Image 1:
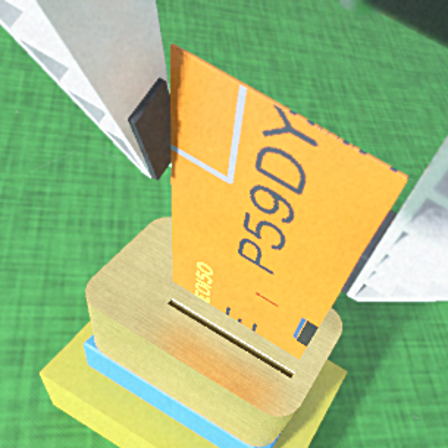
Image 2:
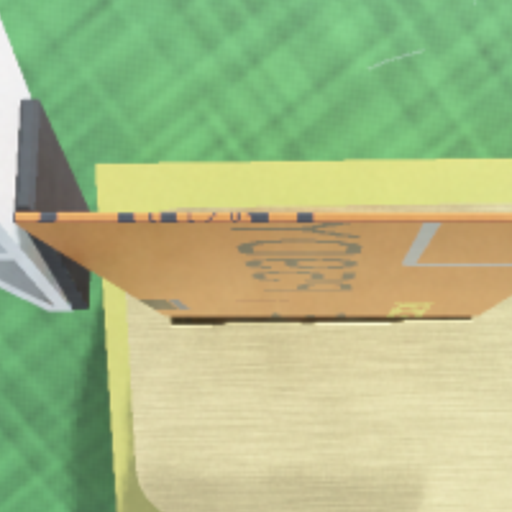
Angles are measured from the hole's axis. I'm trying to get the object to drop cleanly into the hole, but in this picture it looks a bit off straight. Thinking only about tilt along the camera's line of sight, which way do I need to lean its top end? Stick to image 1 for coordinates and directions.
Away from the camera
